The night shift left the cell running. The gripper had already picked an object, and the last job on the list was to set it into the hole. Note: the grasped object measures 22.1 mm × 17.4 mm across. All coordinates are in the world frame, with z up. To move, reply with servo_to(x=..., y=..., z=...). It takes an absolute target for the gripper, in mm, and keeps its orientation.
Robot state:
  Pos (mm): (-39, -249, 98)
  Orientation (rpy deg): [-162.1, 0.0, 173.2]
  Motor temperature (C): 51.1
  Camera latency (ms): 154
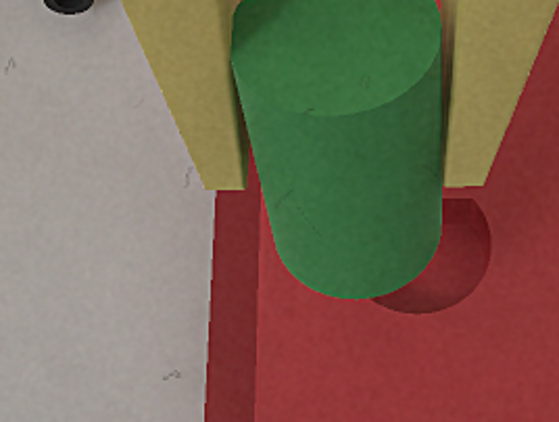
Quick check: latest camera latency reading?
154 ms
